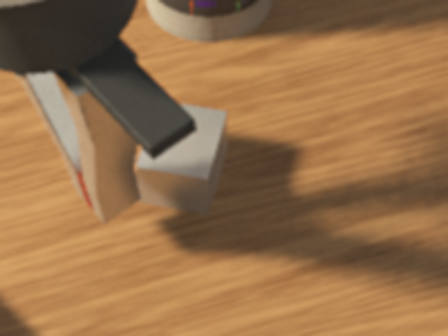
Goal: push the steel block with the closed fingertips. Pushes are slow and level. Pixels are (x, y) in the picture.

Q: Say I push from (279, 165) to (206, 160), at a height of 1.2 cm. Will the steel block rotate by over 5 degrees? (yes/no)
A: no
